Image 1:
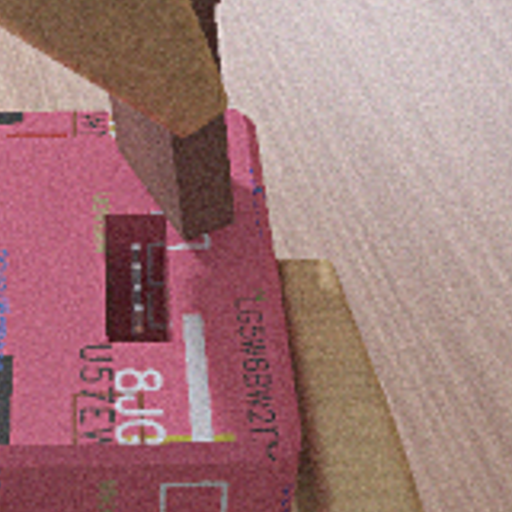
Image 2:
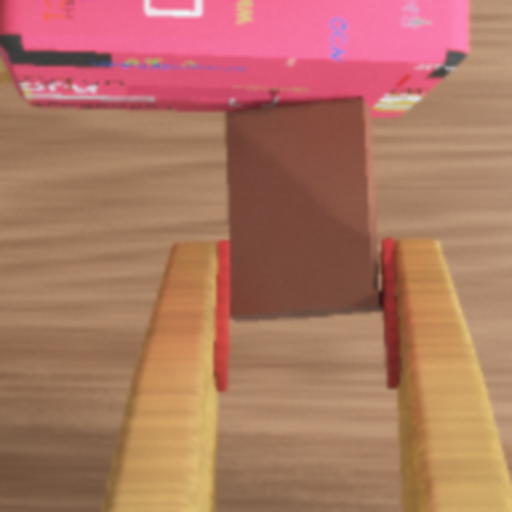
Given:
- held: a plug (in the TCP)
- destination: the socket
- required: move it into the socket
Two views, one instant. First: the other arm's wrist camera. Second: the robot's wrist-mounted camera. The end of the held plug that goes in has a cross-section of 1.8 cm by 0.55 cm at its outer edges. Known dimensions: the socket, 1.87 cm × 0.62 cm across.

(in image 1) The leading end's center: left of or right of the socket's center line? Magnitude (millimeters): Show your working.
Leading end at (174, 186), socket at (137, 274)
Gap along the axis ≈ 0.9 mm
Pushed straight in, it lands at (174, 193)
Its miss has a component of 35.1 px right
Scale that way ≈ 10.09 px/mm
Offset = 35.1 / 10.09 = 3.5 mm
Final answer: Right, 3.5 mm
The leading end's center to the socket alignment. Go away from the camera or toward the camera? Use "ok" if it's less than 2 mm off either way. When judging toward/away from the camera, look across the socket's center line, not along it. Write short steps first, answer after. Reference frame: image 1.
Image 1: leading end at (174, 186), socket at (137, 274)
Image 2: leading end at (298, 109), socket at (202, 92)
Let g be the gap along the axis, d the offset away from image 1's camera, and s the offset to the right in image 1
s ≈ 3.5 mm
In image 1 it looks 9.0 mm out along the axis: 0.75 g + 0.66 d - 0.01 s = 9.0
In image 2 it looks 12.2 mm across the axis (right is positive): 0.99 d - 0.11 s = 12.2
Solving: g = 0.9 mm, d = 12.7 mm
Final answer: Toward
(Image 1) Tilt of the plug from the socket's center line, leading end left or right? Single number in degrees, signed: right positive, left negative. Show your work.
Leading end at (174, 186)
10 mm back along its center line: (163, 103)
If it were straight, that would be at (176, 104)
The difference has a component of 12.9 px left
At about 10.33 px/mm, that's 12.9 / 10.33 = 1.2 mm
Its rear end leans asin(1.2 / 10) = 7° that way, so its leading end points right
Final answer: 7
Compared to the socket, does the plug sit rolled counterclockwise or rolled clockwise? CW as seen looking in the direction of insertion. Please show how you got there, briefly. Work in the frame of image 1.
Across its leading end, its midline runs from (149, 195) to (199, 178)
Matched to the socket, that would run from (147, 189) to (201, 183)
So it's rolled about 20° counterclockwise
Final answer: Counterclockwise
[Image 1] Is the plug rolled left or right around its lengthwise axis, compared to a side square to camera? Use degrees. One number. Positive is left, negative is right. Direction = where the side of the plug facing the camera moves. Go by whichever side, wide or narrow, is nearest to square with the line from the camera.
-19
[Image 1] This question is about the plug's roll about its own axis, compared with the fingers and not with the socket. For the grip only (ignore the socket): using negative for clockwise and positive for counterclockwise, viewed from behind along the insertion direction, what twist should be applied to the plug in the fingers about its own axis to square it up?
-12°
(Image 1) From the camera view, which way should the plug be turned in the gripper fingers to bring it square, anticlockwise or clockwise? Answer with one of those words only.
clockwise
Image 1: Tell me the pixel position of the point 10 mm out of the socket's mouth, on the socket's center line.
(137, 192)
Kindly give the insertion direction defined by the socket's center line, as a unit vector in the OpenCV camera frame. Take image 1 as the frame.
[0.02, 0.70, 0.72]
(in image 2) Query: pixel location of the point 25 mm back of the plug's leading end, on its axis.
(306, 301)
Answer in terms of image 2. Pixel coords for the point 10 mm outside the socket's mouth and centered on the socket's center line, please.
(202, 173)
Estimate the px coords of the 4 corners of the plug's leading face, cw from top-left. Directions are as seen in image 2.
(224, 110), (363, 95), (370, 108), (236, 122)
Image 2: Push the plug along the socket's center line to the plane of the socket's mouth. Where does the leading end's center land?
(298, 102)
